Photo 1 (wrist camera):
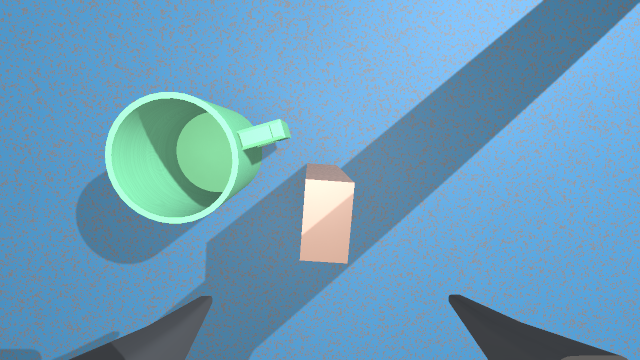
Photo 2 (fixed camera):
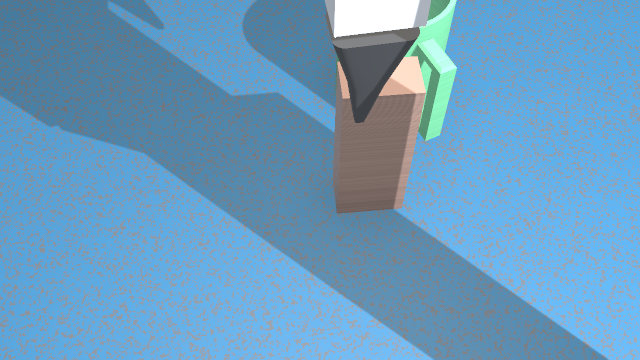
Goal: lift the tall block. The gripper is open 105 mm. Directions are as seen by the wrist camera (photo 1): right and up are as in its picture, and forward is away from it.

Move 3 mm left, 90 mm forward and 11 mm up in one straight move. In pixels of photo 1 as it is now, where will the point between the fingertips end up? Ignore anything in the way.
(323, 240)

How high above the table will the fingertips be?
72 mm

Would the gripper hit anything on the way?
No.

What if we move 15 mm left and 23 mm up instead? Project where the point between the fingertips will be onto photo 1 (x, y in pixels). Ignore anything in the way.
(297, 248)

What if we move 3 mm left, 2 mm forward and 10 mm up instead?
(325, 275)

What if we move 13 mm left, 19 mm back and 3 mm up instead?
(300, 307)

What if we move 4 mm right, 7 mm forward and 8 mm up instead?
(339, 276)

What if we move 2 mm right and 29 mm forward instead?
(334, 280)

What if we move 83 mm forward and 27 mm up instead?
(327, 217)

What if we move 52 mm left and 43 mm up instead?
(215, 201)
